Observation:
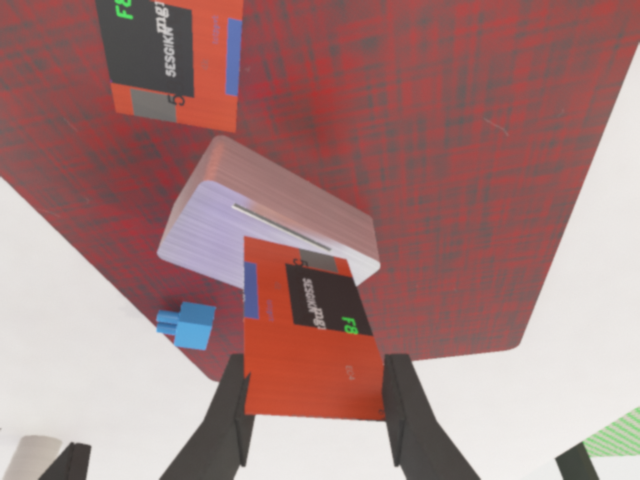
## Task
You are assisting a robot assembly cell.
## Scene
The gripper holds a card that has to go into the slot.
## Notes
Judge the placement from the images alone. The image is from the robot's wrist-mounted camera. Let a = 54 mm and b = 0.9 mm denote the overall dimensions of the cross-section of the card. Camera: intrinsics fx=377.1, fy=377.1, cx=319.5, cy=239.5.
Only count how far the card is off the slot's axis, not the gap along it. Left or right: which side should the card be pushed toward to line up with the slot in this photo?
left

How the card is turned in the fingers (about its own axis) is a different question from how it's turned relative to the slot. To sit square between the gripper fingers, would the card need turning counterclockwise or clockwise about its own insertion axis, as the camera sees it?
Counterclockwise

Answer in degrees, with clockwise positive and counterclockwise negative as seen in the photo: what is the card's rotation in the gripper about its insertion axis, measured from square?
+23°

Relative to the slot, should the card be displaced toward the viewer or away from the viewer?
Toward the viewer

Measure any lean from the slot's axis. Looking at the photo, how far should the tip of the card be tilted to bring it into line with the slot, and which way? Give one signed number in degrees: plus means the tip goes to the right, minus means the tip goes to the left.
7°

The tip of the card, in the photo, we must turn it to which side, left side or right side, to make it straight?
right

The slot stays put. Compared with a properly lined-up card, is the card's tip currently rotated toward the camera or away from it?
The tip is rotated 10° away from the camera.

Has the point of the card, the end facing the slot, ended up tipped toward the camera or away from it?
Away from it

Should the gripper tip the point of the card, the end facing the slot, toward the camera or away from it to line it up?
Toward the camera

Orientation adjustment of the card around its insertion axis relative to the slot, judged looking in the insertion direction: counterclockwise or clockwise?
clockwise
